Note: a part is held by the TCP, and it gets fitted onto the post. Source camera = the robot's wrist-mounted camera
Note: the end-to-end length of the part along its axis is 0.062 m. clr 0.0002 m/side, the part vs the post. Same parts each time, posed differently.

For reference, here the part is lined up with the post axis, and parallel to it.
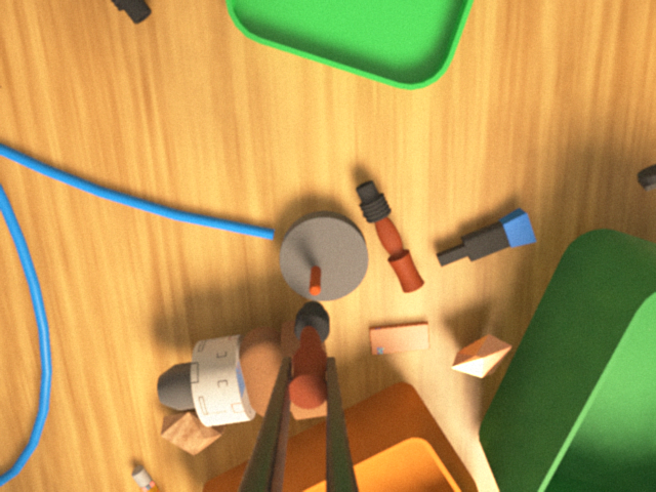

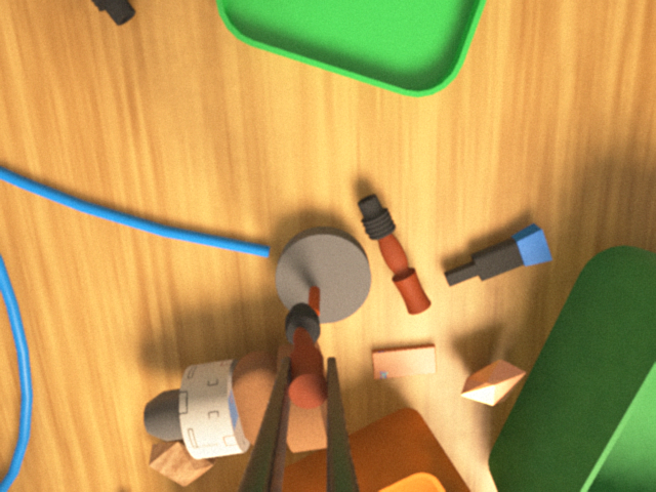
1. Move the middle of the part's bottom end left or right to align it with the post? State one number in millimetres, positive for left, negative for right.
-5

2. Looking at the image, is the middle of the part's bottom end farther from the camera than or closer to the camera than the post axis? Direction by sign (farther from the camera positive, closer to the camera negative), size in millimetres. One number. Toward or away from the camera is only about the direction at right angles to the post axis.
-1

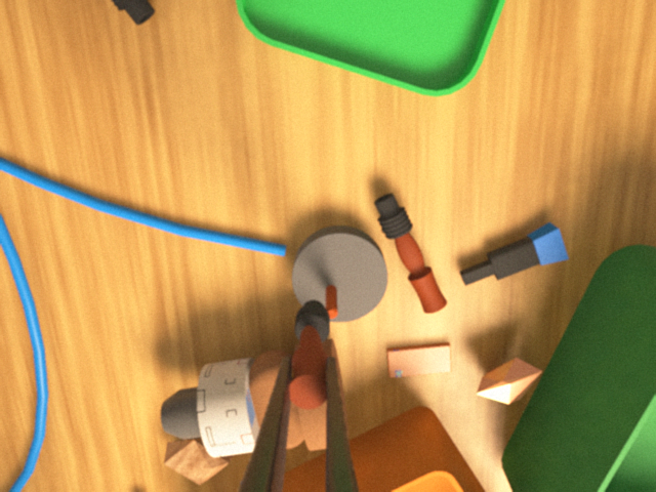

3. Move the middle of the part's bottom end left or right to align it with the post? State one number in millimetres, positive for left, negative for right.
-8

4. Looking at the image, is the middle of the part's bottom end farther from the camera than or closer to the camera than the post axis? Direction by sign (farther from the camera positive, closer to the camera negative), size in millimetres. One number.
-2
